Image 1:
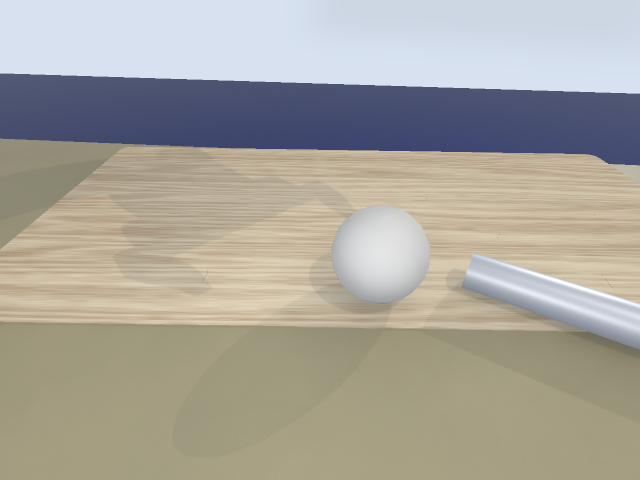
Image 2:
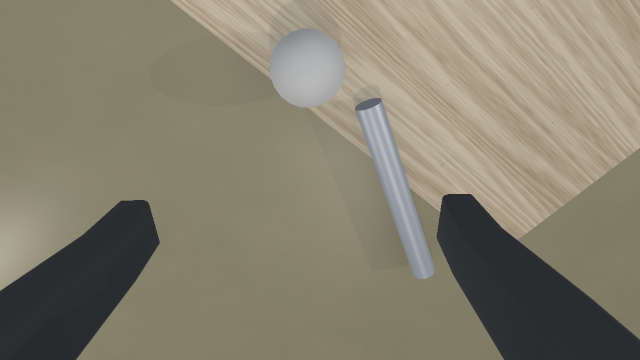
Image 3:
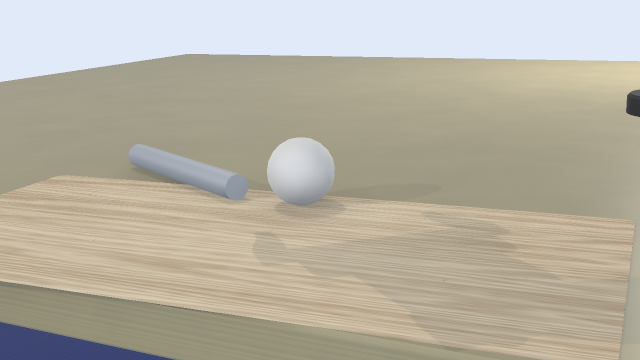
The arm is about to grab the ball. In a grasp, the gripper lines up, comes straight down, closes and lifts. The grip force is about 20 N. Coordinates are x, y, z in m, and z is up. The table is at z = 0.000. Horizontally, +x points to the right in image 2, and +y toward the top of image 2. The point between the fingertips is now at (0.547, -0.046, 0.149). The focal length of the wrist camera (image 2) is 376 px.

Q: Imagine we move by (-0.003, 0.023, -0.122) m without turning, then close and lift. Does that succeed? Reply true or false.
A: true
